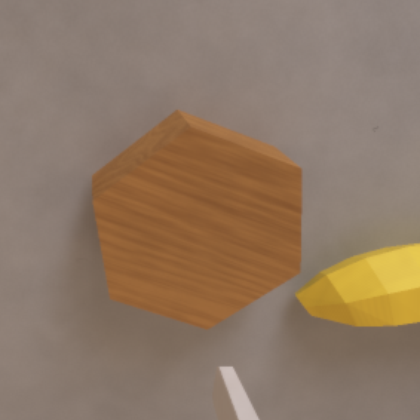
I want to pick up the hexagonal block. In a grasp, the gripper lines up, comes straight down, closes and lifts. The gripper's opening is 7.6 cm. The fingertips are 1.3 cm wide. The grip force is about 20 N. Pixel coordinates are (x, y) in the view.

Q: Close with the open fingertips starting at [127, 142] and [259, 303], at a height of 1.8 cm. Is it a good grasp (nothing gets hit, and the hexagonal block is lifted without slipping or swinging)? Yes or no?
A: Yes
